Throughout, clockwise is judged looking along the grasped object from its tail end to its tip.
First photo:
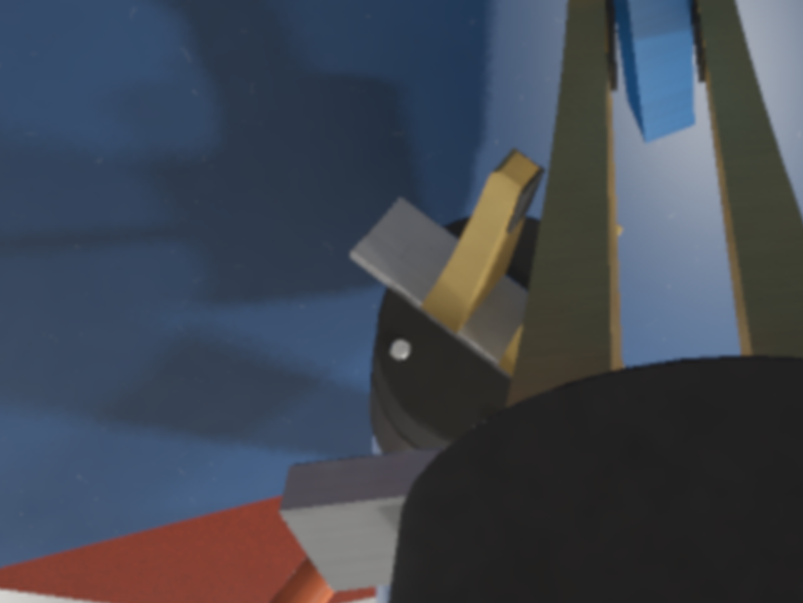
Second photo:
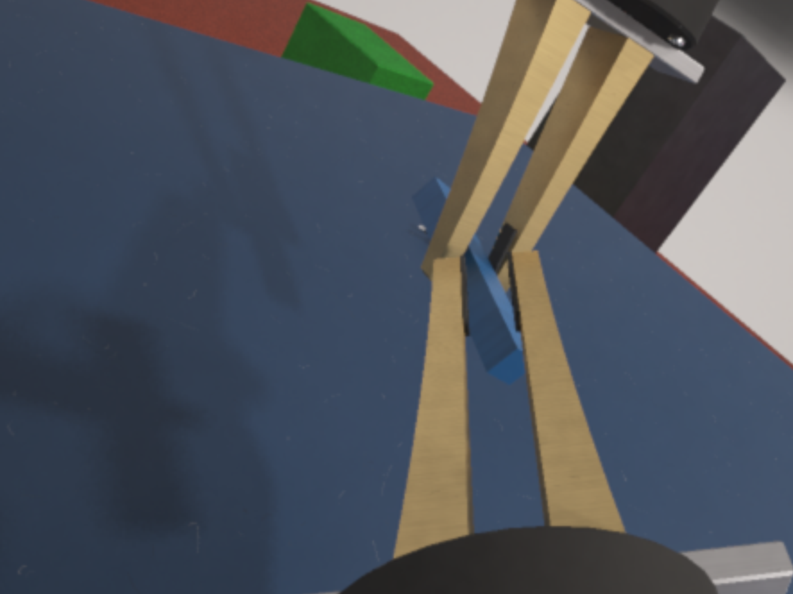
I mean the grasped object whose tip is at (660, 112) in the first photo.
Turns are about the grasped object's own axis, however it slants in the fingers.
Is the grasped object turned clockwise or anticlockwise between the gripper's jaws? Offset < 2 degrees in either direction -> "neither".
Anticlockwise
